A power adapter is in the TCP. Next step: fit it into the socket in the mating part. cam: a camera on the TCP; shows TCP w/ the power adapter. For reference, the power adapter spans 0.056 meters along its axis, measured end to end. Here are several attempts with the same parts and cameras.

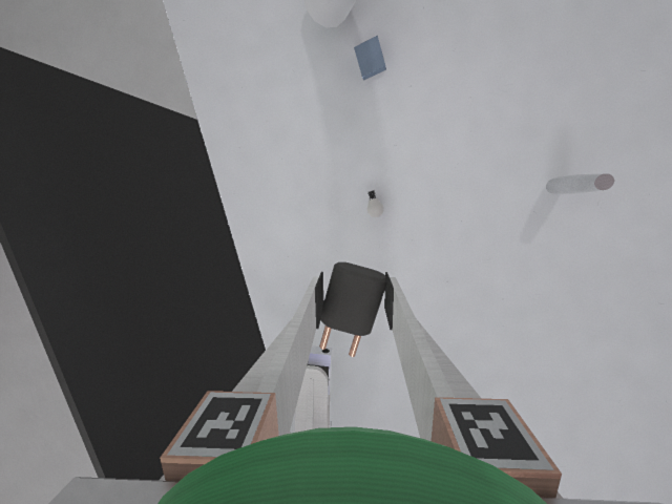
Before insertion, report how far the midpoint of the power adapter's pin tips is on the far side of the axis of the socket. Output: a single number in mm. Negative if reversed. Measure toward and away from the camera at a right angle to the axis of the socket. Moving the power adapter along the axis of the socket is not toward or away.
-25.8

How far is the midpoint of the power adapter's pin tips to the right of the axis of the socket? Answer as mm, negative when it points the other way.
+16.4

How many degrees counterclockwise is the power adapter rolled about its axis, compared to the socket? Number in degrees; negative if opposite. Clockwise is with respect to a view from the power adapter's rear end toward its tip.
+3

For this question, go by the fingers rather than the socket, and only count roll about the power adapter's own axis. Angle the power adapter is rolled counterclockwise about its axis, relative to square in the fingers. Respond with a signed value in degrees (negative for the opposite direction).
0

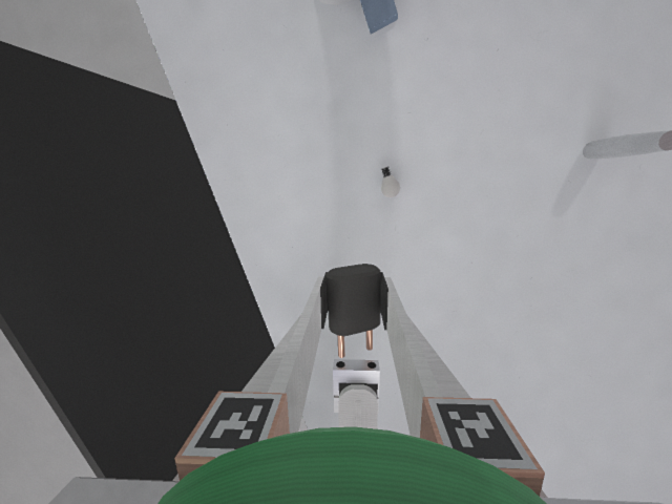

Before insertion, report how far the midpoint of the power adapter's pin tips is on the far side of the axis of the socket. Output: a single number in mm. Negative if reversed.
+7.8

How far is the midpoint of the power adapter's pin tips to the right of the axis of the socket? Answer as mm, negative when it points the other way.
-0.2

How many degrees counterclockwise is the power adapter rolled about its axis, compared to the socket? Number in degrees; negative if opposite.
+22

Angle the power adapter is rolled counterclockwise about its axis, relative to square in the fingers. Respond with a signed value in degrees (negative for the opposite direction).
+22

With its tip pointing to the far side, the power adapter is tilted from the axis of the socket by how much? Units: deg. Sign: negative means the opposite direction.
-3

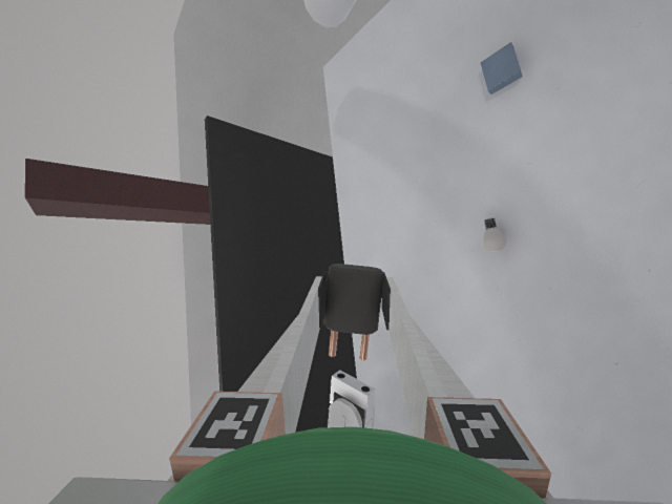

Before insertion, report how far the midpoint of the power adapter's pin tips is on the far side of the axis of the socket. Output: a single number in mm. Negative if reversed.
-6.3

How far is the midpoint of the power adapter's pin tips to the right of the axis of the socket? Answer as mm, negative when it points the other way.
-4.5

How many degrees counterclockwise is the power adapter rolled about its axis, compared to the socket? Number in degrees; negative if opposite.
+34

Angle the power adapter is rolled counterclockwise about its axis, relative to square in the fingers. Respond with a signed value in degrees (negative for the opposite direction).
0

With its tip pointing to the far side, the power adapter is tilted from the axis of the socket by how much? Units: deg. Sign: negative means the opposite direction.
-2

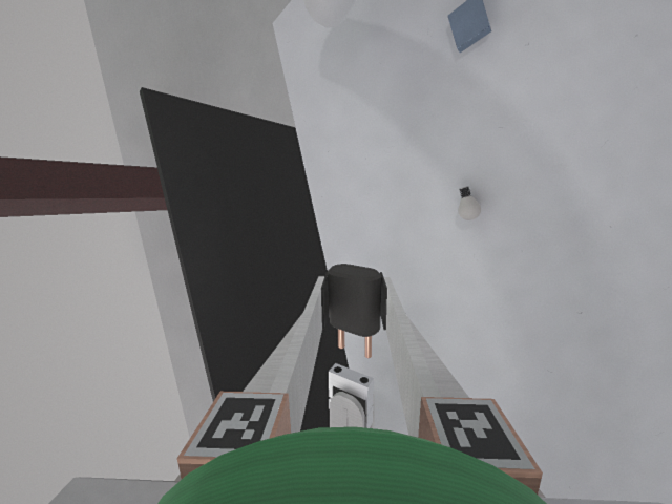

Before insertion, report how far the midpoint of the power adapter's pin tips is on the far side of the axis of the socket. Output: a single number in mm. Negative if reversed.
+4.5

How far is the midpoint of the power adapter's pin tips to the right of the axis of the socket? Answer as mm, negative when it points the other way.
+2.6

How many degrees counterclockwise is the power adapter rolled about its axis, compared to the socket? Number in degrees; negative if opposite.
-1

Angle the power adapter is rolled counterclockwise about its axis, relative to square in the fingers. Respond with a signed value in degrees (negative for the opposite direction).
-28

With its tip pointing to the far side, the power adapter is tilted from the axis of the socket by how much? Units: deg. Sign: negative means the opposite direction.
+2

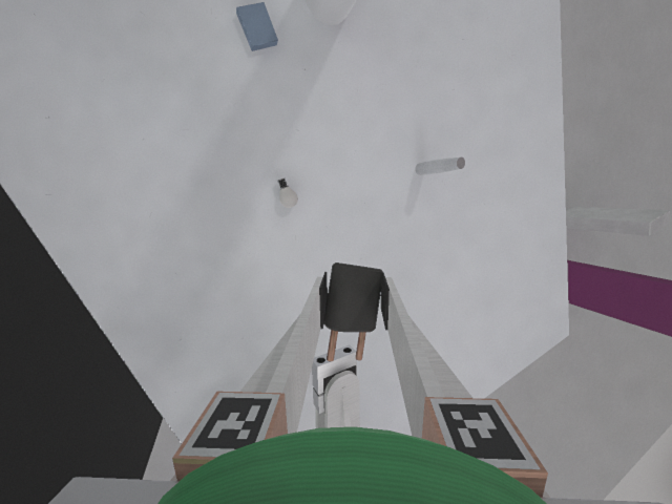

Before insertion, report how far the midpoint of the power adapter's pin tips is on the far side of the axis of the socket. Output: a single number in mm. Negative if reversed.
-11.0

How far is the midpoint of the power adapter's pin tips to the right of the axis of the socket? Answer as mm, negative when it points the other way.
+6.1

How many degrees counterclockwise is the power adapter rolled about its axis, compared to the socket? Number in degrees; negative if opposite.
-5

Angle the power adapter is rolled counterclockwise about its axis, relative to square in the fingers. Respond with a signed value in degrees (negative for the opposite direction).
+29

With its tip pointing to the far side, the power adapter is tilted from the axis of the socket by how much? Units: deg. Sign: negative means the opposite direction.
-16
